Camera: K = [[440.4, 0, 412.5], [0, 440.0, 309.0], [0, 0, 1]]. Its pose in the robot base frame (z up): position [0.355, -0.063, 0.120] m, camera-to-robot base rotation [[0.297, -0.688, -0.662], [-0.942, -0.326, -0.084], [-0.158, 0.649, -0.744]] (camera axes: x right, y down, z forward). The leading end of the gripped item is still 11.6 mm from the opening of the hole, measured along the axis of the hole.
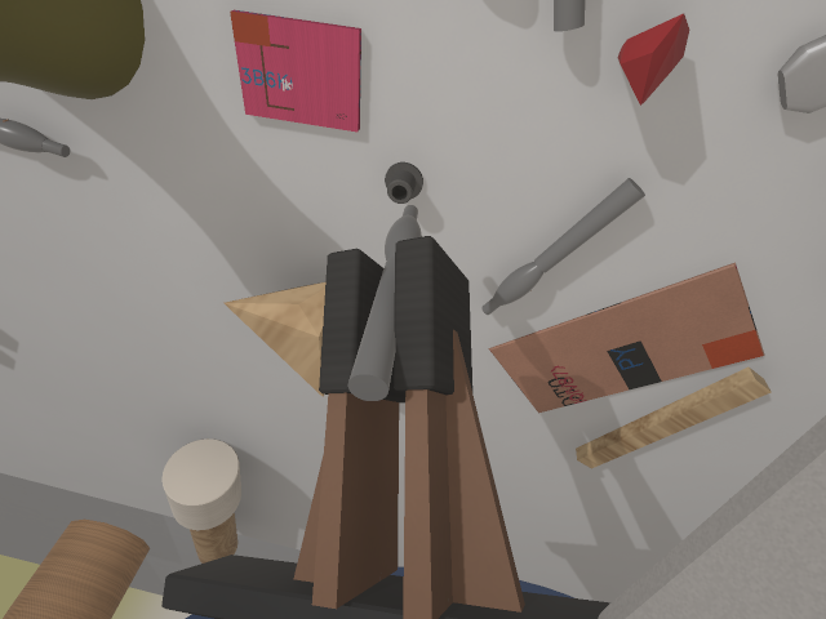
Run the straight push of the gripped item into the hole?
Not yet. Tilt the gripped item's rear end 2° left, pivoting on its tip. Shift the gripped item 4.6 mm left and 2.6 mm away from the camera. Then push it straight in.
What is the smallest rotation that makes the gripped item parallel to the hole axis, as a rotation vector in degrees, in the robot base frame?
[-2, -2, 0]
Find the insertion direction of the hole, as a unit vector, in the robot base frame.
[0.00, 0.00, -1.00]
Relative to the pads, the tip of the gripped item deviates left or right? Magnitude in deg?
6° left
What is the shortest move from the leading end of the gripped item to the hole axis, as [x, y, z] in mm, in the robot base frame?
[-2.5, 4.7, 0.0]
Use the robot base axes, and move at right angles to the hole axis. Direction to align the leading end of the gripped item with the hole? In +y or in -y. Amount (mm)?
4.7 mm +y
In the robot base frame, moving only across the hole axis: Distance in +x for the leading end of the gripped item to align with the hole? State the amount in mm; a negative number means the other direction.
-2.5
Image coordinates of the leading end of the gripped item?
[411, 211]
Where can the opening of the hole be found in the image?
[399, 192]
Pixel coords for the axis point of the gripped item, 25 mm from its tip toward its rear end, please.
[397, 265]
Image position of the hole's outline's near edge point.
[401, 186]
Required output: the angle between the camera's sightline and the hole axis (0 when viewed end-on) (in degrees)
28
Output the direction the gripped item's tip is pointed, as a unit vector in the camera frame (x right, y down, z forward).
[0.11, -0.64, 0.76]
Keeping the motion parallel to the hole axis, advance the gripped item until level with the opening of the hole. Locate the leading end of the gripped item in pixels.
[417, 191]
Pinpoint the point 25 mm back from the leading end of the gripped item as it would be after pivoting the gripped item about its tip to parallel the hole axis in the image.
[392, 267]
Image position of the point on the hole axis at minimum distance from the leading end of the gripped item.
[391, 212]
